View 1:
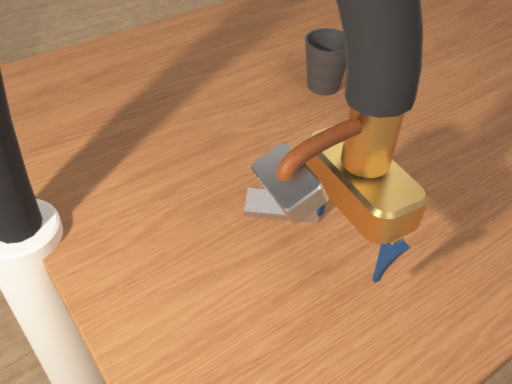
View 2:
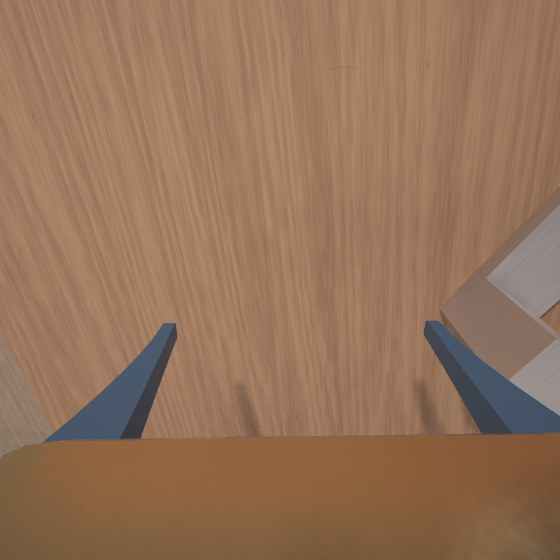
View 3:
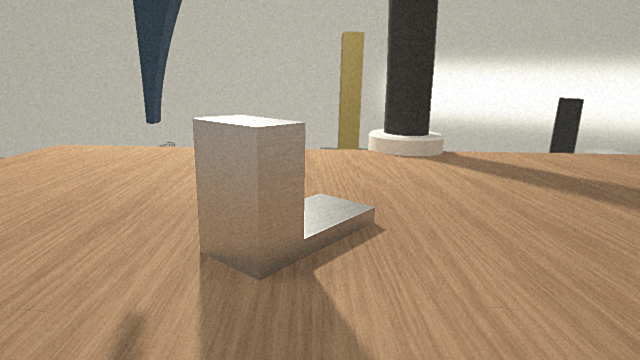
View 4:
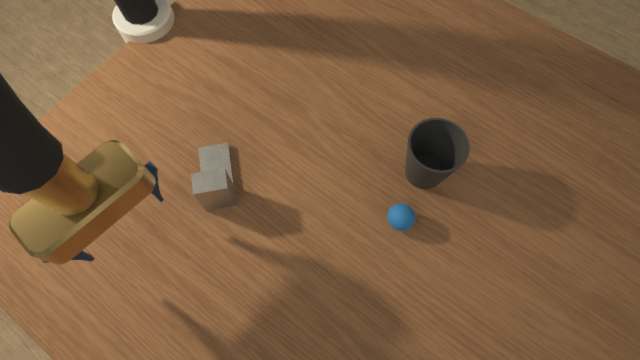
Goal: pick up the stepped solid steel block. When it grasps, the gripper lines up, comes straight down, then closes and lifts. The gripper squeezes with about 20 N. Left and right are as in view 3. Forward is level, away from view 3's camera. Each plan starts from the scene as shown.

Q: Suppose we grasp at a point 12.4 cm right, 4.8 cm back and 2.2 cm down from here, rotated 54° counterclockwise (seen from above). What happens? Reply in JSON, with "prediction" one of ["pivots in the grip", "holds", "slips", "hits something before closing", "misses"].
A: {"prediction": "misses"}

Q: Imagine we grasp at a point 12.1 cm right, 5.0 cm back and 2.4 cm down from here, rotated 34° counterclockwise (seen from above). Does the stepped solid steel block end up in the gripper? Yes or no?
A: No

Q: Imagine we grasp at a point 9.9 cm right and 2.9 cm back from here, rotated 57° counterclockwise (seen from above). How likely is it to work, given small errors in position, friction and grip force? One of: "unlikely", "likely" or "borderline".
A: likely
